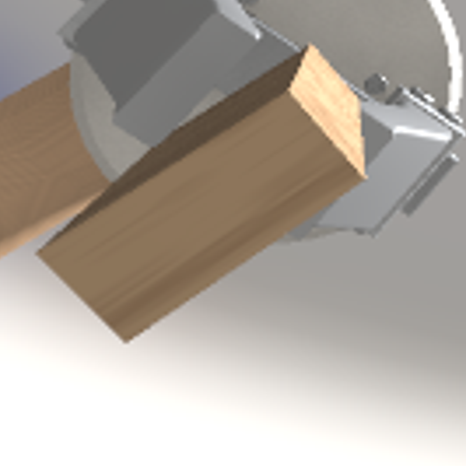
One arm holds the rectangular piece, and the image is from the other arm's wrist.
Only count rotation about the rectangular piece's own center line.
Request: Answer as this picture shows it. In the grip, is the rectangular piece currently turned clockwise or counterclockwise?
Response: Clockwise
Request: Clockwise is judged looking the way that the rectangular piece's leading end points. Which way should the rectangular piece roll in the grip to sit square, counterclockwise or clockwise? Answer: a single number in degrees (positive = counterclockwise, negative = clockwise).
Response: -15
